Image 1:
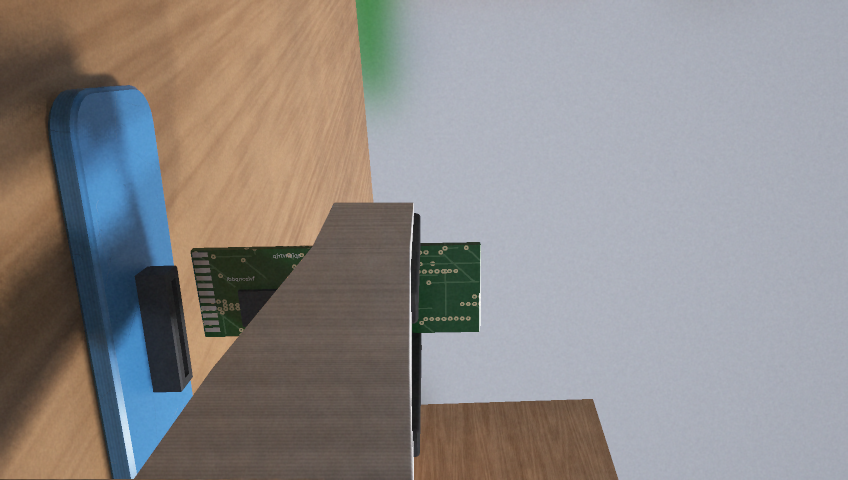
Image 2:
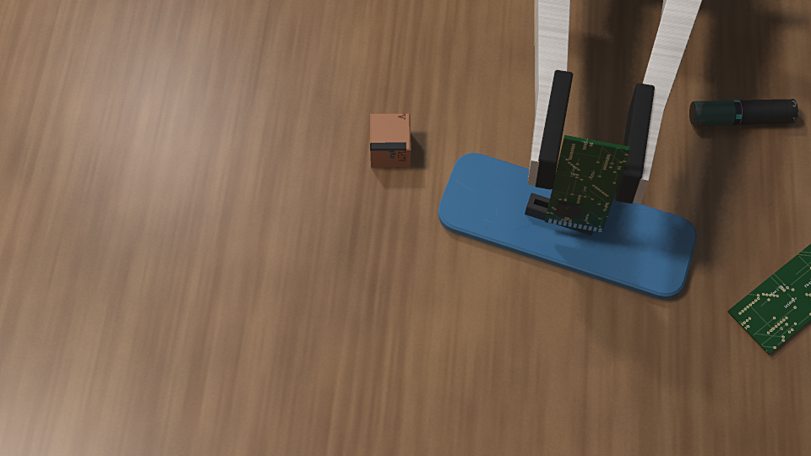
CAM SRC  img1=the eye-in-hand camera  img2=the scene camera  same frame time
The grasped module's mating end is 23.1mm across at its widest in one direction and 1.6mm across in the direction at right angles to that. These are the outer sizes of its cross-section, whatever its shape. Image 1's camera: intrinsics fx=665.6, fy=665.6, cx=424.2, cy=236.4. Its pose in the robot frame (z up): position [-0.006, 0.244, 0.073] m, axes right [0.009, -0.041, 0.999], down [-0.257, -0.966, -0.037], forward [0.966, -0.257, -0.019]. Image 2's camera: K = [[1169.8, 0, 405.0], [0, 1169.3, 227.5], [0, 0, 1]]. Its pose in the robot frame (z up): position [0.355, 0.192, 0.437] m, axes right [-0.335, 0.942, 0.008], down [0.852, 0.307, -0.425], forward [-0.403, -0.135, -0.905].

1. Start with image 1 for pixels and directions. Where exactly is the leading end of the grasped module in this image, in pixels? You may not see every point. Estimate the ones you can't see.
(198, 293)
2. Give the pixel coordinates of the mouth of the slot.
(180, 328)
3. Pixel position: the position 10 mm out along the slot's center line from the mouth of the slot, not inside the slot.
(223, 327)
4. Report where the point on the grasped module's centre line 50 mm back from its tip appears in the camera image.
(407, 289)
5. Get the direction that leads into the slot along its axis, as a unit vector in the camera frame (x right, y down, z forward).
[-1.00, 0.04, 0.02]
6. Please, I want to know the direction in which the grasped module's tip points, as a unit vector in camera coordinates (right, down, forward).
[-1.00, 0.02, 0.01]
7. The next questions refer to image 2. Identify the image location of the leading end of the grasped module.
(573, 225)
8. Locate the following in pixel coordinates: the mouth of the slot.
(562, 210)
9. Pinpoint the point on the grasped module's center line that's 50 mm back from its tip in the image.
(590, 166)
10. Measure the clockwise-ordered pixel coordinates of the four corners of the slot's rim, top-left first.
(535, 198), (592, 216), (590, 222), (533, 203)
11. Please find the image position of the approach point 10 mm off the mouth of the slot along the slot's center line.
(566, 199)
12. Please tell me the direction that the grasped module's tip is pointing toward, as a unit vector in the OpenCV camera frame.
[0.01, 0.43, 0.90]
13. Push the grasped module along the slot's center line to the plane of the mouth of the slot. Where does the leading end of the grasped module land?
(572, 228)
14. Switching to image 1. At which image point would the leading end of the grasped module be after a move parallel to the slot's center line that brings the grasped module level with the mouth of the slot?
(187, 294)
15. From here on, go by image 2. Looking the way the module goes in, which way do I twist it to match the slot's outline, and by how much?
Clockwise, 8°
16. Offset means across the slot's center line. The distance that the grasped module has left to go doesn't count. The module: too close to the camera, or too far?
Too close
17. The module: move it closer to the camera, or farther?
Farther
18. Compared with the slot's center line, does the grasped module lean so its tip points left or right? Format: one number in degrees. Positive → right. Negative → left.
1
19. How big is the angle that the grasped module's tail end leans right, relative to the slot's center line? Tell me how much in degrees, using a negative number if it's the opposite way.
-1
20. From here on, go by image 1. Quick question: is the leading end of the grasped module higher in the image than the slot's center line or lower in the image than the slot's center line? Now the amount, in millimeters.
Higher, 8 mm
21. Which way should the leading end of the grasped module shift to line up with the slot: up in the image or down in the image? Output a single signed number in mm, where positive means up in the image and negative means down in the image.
-8
